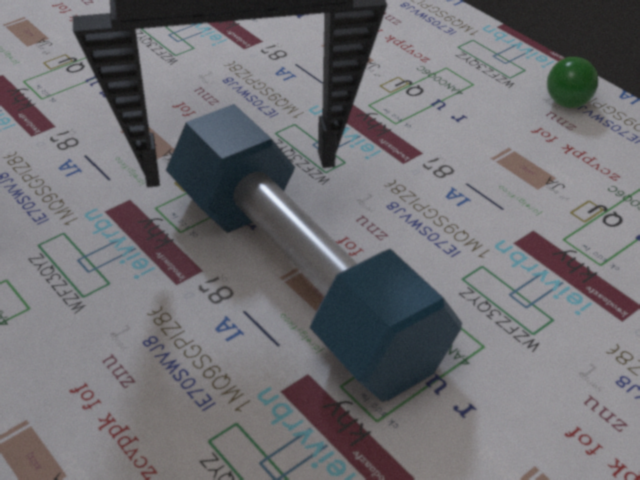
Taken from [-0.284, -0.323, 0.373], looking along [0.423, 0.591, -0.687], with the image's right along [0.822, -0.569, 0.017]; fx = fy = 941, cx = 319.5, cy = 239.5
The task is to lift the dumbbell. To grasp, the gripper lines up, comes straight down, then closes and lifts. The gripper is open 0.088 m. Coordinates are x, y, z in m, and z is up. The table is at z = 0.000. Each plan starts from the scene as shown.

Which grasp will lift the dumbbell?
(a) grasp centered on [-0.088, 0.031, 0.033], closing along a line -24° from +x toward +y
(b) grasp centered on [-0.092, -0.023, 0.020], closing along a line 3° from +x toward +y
(b)
